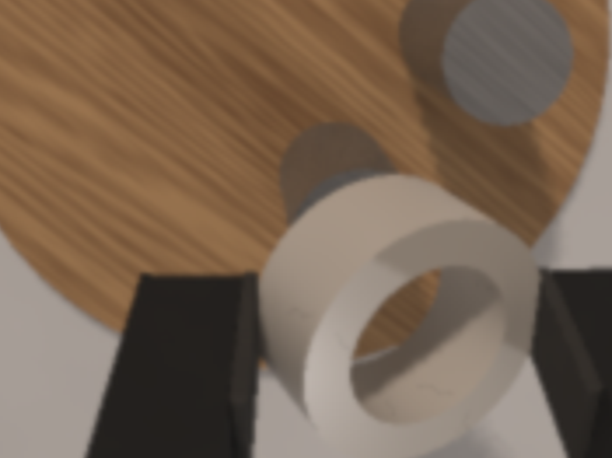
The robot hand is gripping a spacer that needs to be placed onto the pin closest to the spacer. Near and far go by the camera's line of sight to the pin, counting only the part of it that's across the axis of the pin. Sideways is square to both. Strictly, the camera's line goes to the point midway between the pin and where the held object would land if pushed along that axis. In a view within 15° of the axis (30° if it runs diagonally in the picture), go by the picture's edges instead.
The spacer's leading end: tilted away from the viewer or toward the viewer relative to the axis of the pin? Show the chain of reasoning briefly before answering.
Leading end at (370, 292)
10 mm back along its center line: (407, 326)
If it were straight, that would be at (382, 322)
The difference has a component of 16.1 px away from the viewer
At about 6.85 px/mm, that's 16.1 / 6.85 = 2.4 mm
Its rear end leans asin(2.4 / 10) = 14° that way, so its leading end points toward the viewer
=> toward

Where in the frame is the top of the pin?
(360, 235)

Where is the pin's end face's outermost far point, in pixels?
(384, 292)

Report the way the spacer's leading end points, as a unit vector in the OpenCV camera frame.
[-0.42, -0.23, 0.88]

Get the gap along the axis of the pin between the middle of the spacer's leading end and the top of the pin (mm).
23.8

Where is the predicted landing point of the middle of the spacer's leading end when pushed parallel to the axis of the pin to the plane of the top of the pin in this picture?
(347, 237)

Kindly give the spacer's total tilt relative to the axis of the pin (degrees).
21
